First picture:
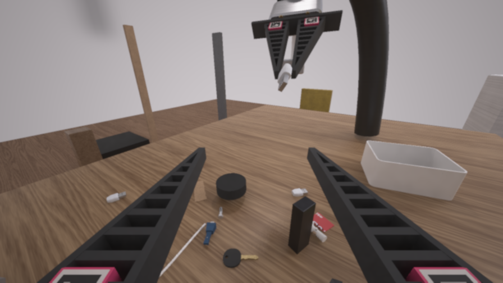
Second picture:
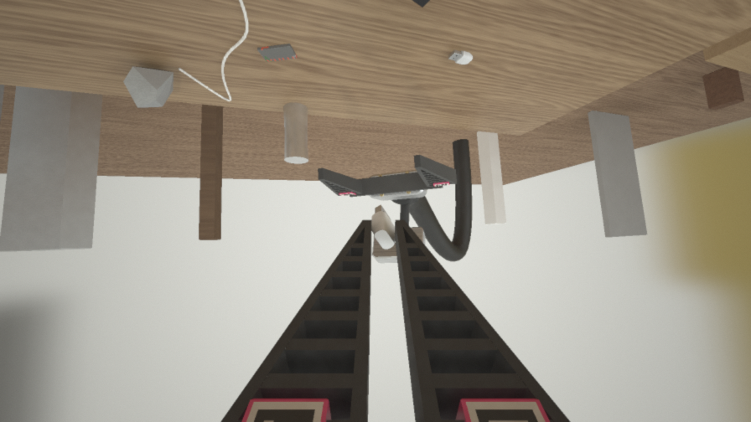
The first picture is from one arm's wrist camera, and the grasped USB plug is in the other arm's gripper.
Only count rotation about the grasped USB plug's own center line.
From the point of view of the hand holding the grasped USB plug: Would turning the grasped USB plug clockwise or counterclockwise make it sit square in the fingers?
Clockwise
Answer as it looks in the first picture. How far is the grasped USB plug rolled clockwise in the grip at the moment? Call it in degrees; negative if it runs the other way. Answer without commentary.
32
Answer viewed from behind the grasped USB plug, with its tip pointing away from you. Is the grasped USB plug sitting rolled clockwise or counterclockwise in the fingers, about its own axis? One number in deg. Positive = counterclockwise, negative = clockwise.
32
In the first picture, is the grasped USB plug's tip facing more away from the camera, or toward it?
Toward
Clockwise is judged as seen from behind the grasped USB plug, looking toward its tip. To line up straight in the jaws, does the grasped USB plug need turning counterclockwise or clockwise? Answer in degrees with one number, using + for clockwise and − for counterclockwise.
32
